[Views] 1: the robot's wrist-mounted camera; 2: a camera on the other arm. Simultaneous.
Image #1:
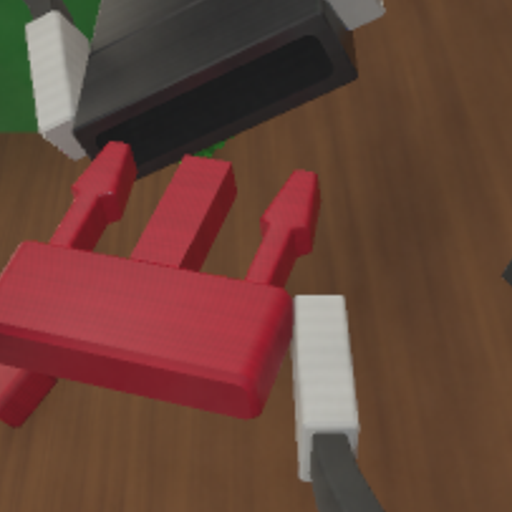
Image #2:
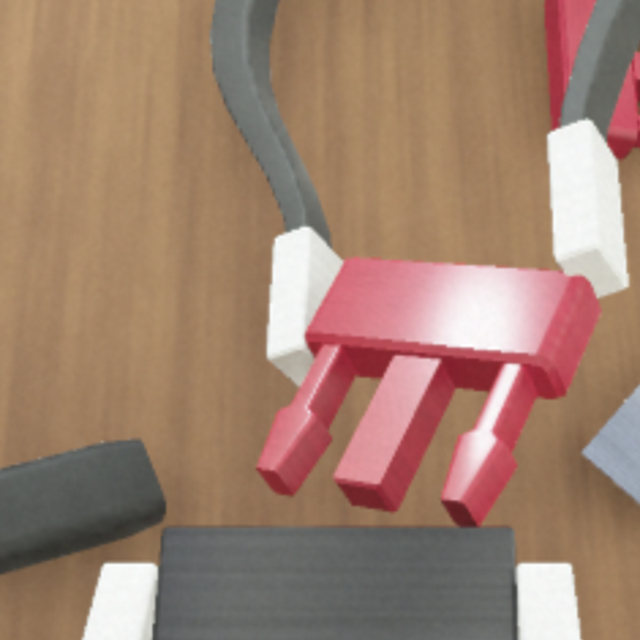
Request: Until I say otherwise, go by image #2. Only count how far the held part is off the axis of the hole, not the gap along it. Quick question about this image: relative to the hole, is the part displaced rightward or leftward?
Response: It's displaced rightward.

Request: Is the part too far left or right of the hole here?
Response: right

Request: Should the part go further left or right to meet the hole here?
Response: left

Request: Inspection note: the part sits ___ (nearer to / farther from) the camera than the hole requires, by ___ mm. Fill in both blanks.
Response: Farther from, 5 mm

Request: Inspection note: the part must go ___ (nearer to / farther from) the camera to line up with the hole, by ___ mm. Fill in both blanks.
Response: Nearer to, 5 mm

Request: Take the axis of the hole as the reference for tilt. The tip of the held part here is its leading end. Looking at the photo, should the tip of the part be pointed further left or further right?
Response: It should be pointed further right.

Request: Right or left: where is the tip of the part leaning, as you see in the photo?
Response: left

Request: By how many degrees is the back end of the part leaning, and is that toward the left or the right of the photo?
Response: 23°, toward the right.
